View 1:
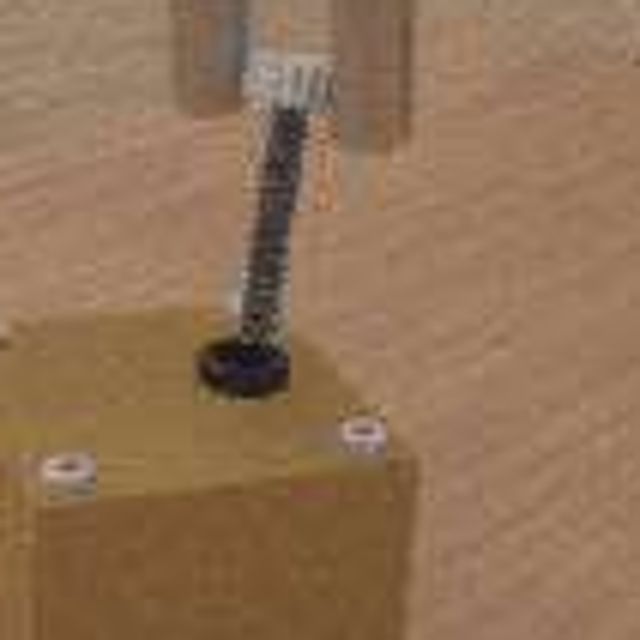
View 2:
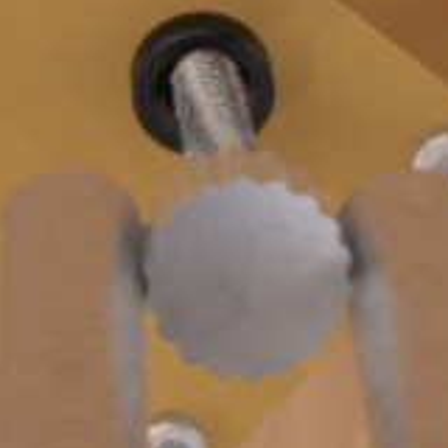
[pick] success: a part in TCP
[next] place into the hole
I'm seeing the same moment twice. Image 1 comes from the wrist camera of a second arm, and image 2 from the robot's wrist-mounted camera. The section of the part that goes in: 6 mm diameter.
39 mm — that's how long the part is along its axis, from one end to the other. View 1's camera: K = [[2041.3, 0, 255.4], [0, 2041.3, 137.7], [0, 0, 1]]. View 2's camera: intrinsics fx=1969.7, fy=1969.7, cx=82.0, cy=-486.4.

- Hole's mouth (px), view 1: [244, 353]
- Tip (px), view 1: [254, 337]
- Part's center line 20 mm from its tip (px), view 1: [277, 196]
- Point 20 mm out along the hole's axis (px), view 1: [252, 216]
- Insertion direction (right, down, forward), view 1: [-0.06, 0.95, 0.31]
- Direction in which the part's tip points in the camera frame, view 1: [-0.15, 0.98, 0.15]
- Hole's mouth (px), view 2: [203, 96]
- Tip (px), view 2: [206, 81]
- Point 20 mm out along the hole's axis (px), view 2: [219, 231]
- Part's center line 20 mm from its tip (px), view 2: [225, 171]
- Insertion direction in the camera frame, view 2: [-0.01, -0.25, 0.97]
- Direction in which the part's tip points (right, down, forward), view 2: [-0.01, -0.06, 1.00]
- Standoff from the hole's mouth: 2 mm
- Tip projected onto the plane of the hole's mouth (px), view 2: [204, 72]
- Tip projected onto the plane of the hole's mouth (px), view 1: [253, 348]

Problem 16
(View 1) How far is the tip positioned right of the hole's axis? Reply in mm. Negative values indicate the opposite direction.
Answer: 1

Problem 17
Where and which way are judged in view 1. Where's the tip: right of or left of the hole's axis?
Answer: Right

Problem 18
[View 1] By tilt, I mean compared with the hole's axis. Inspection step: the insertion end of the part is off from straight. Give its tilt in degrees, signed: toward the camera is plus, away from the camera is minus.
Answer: 9°

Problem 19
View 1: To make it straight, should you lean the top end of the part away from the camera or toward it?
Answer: toward

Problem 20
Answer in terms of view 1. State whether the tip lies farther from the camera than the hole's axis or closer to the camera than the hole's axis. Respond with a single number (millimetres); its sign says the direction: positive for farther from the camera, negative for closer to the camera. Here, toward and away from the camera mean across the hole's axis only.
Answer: 2

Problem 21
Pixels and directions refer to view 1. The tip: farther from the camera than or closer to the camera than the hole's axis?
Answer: Farther
